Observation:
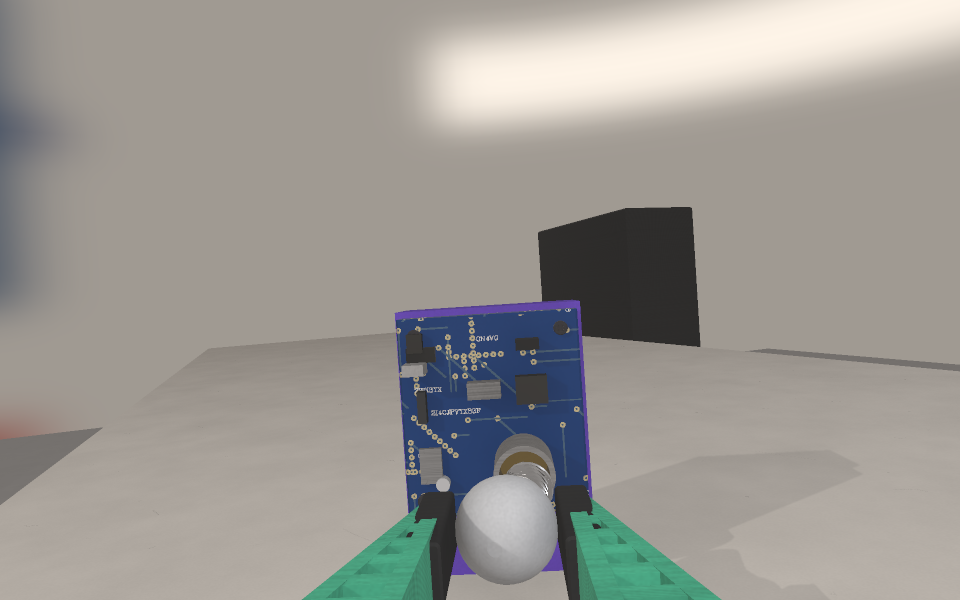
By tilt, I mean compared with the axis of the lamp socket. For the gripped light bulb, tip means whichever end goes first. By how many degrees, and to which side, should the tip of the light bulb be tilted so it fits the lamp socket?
12° to the left
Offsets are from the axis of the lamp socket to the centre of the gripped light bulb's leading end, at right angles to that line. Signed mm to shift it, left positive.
1 mm
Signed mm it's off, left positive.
-1 mm
